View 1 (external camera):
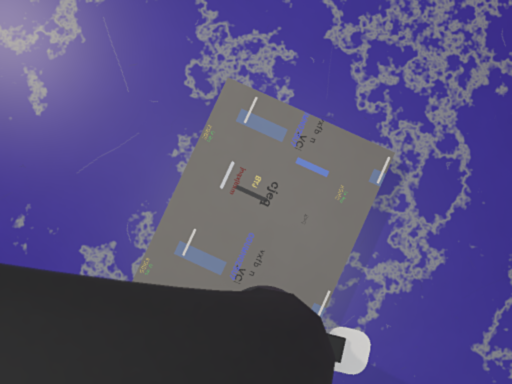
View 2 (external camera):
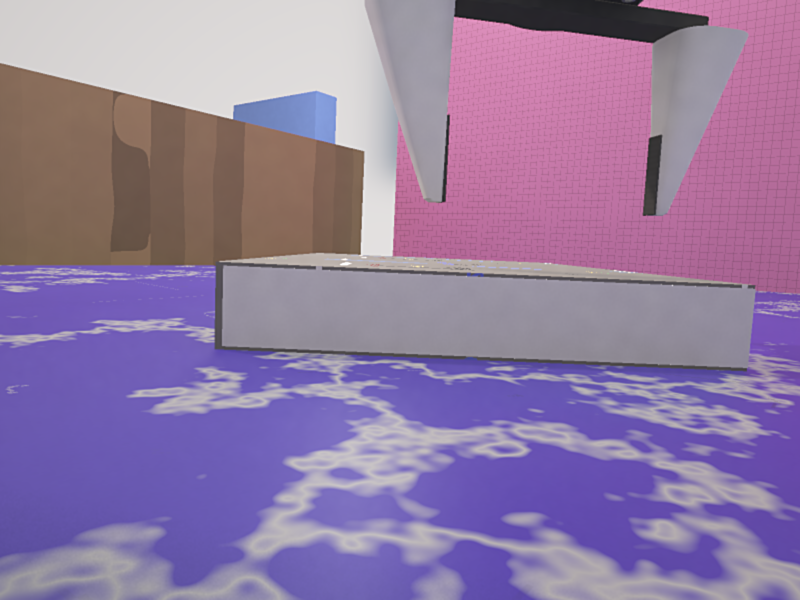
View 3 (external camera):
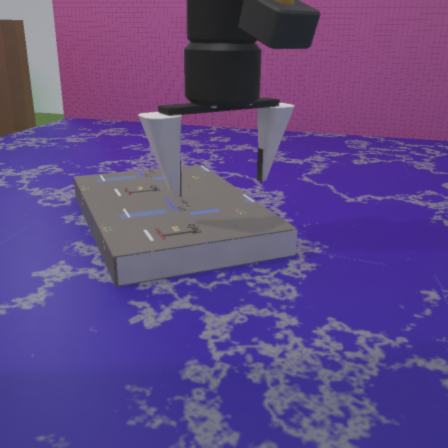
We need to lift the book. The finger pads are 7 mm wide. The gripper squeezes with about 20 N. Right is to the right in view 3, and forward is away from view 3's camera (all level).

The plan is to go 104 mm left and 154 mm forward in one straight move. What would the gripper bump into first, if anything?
Nothing
